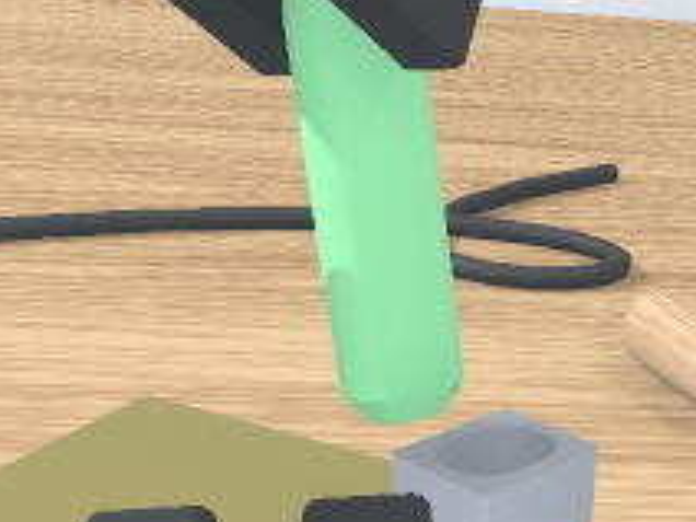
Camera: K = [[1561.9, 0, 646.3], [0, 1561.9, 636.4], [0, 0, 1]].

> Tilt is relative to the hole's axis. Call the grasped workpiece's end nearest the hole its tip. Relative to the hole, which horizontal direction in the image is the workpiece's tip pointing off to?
Right
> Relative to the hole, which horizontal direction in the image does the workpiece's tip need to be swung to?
Left
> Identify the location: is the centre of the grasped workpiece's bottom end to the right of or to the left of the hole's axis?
Left
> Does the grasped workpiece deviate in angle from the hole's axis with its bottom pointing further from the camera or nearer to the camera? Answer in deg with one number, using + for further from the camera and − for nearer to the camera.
-8
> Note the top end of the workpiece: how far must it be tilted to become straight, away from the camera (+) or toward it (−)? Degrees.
-8°
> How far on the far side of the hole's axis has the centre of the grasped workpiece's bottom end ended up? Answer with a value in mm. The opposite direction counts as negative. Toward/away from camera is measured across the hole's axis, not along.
2.8
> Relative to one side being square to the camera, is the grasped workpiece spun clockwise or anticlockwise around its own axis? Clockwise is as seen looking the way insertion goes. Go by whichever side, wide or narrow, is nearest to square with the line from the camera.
Anticlockwise
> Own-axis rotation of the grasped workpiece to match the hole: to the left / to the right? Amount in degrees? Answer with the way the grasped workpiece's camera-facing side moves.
Right, 20°
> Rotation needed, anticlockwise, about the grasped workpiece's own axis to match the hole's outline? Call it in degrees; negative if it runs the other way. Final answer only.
20
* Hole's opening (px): x=497, y=449
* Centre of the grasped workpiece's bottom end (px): x=407, y=415
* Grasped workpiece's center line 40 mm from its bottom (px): x=364, y=102
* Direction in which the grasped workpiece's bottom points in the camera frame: [0.07, 0.91, 0.41]
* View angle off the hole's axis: 65°
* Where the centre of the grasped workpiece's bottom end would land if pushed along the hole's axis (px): x=407, y=437
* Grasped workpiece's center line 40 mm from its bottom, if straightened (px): x=410, y=109
